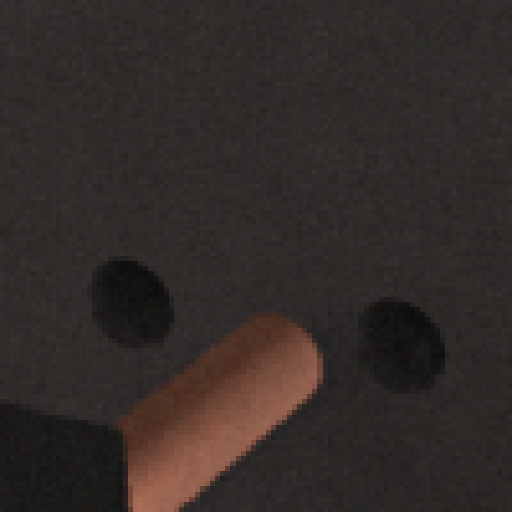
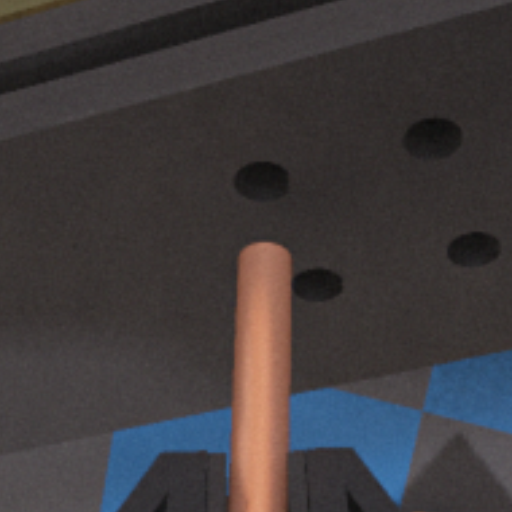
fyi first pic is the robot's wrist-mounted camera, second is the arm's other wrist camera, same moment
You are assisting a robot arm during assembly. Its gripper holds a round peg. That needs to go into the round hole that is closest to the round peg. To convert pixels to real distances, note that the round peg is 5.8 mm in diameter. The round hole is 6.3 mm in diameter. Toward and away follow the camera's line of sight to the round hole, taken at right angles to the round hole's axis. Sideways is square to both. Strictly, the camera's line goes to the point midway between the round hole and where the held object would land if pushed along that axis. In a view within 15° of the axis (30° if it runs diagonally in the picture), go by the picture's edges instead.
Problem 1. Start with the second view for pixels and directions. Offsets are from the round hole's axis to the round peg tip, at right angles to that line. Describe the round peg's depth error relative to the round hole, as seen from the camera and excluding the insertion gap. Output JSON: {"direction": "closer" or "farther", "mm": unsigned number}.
{"direction": "farther", "mm": 4.8}
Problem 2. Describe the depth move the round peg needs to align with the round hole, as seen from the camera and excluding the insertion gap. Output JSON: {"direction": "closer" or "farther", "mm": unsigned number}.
{"direction": "closer", "mm": 4.8}
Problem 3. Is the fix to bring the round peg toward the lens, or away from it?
Toward the lens, 4.8 mm.
